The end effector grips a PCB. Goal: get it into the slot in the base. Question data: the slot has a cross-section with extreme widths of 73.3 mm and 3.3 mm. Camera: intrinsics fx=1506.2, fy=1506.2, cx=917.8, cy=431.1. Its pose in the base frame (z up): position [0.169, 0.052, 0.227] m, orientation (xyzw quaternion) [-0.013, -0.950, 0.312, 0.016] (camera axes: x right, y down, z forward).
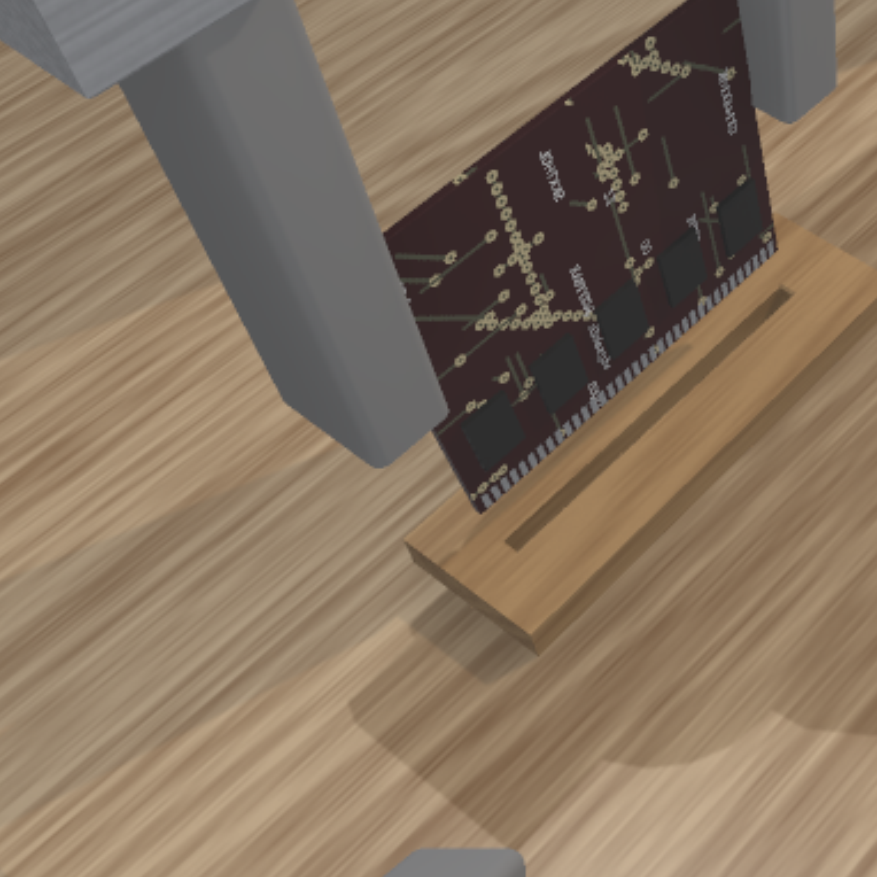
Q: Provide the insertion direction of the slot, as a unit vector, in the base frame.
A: [0.00, 0.00, -1.00]
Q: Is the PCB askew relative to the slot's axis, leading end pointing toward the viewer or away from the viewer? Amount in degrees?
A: 3° away
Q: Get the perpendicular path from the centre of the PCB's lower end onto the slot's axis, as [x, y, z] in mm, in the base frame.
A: [-2.1, -2.4, 0.0]
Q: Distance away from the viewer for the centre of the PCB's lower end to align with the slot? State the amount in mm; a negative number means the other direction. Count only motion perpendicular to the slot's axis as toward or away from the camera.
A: 1.9
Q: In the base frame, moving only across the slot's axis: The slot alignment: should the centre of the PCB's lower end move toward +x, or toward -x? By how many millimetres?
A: 2.1 mm -x
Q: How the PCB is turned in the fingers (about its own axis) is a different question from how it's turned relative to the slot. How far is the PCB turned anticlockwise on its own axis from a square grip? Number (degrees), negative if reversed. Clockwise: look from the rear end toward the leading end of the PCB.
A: -3
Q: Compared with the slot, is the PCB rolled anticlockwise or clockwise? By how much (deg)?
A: 3° clockwise
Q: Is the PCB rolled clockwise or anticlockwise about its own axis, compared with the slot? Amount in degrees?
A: 3° clockwise
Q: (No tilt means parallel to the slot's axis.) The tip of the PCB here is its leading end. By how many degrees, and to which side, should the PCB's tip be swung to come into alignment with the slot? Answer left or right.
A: 4 degrees, left
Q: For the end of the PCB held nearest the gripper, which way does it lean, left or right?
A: left
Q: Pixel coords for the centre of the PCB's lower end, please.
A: (634, 373)
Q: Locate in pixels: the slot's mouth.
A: (656, 408)
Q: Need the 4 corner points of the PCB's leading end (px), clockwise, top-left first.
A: (481, 504), (766, 251), (772, 255), (488, 509)
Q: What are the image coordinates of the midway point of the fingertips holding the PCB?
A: (585, 230)
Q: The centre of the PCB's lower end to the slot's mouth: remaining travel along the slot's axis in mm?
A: 13.2 mm
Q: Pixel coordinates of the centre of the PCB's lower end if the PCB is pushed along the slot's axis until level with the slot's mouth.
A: (644, 419)
